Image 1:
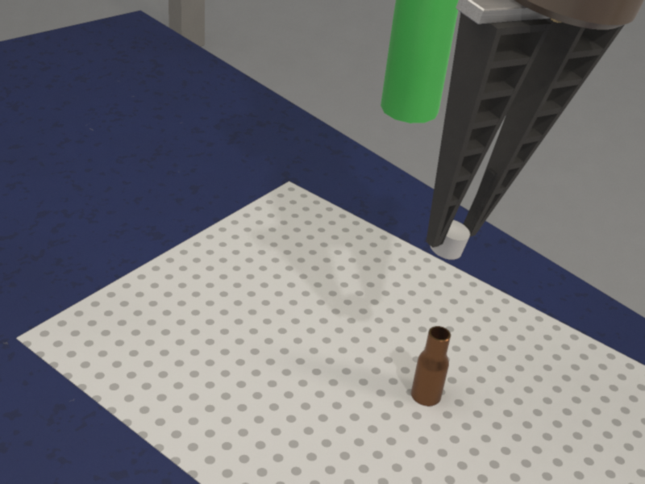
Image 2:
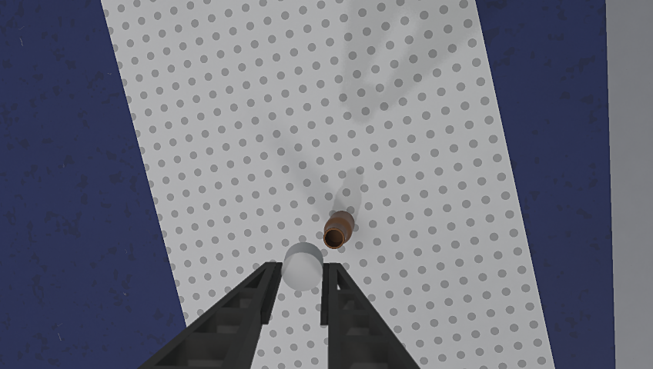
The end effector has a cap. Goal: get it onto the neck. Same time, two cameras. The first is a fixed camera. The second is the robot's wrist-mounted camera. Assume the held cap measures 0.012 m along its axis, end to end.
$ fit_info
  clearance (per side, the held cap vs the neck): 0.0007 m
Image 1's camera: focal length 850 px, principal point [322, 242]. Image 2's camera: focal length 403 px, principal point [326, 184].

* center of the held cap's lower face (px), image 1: [445, 248]
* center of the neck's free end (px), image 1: [439, 333]
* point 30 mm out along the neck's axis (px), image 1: [449, 290]
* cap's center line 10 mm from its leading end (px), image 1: [452, 233]
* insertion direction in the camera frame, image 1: [-0.08, 0.80, 0.59]
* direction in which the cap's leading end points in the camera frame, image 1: [-0.25, 0.77, 0.59]
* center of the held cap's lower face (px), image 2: [304, 260]
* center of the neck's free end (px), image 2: [333, 238]
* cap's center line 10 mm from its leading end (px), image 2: [302, 269]
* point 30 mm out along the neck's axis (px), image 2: [326, 251]
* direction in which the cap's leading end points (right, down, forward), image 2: [0.01, -0.20, 0.98]
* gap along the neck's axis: 56.8 mm
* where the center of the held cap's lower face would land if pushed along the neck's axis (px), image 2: [323, 232]
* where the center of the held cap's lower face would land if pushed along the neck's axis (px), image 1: [427, 334]
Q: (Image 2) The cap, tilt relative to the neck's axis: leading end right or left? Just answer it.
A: left
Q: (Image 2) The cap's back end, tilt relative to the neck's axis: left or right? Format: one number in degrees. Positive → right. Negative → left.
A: 6.8
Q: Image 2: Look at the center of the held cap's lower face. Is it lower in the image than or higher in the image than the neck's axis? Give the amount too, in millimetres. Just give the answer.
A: higher, 3.0 mm
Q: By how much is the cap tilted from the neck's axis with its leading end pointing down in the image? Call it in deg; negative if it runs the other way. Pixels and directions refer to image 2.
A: -6.9
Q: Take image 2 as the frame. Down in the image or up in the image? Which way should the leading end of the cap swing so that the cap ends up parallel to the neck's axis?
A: down
